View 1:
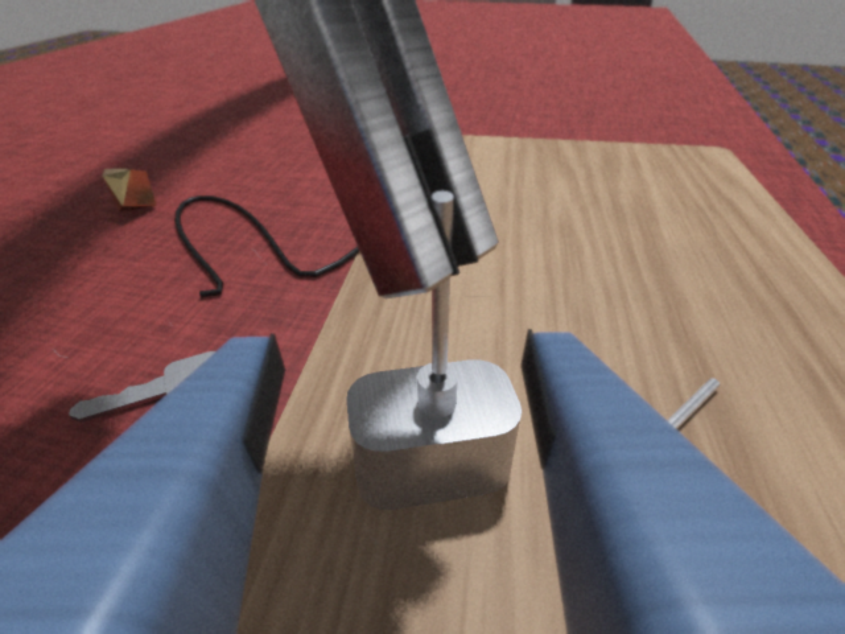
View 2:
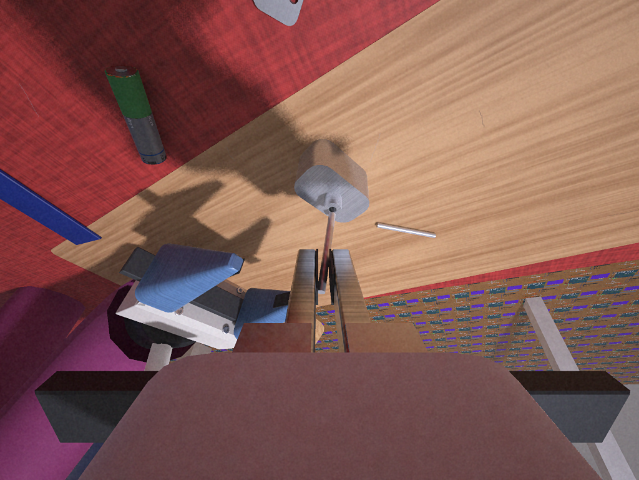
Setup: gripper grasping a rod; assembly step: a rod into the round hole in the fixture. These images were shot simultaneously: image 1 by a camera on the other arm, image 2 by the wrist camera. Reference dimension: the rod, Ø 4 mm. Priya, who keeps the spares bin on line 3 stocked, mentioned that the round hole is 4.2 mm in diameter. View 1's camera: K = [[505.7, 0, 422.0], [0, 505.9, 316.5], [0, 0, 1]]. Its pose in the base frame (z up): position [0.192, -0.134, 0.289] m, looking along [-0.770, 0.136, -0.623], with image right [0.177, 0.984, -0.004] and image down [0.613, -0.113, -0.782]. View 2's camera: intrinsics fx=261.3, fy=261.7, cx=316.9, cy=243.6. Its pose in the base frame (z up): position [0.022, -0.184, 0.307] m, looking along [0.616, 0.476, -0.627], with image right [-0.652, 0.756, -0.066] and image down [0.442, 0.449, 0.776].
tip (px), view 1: x=439, y=368
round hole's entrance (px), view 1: x=437, y=376
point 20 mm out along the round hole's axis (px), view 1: x=438, y=316
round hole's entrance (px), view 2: x=332, y=209
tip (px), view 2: x=332, y=214
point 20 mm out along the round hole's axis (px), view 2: x=331, y=235
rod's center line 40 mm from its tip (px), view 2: x=323, y=274
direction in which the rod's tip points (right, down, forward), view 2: [0.14, -0.80, 0.58]
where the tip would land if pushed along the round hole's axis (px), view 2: x=332, y=210
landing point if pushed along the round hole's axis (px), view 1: x=439, y=377
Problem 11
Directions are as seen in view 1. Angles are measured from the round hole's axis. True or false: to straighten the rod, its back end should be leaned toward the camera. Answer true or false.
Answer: false
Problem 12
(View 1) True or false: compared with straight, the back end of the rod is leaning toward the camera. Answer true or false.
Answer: true
